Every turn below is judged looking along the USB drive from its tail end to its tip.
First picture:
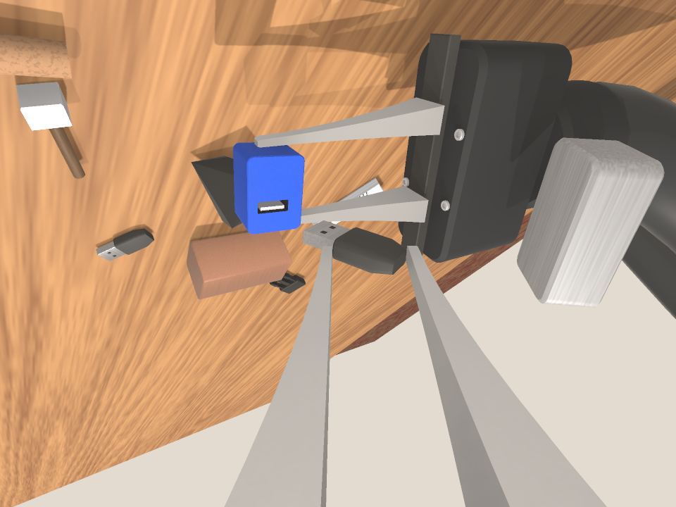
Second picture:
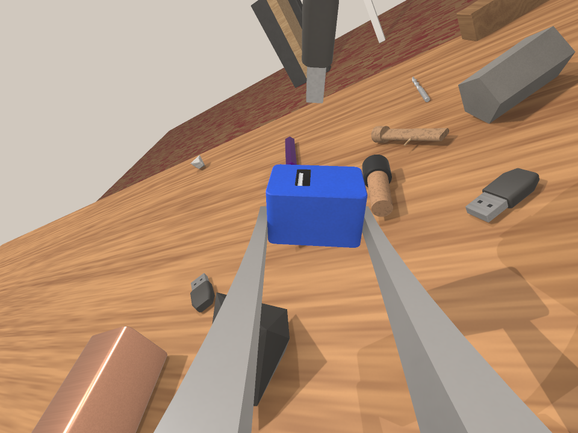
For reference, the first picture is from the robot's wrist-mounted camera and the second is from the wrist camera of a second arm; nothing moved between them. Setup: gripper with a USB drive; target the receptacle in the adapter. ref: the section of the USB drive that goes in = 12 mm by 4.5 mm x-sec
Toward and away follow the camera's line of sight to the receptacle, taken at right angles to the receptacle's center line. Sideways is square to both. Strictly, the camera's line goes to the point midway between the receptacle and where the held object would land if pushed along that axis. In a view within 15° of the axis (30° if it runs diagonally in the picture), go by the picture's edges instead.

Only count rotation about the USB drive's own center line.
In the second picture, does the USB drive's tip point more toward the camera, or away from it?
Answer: away

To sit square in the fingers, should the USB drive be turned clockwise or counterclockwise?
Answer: counterclockwise
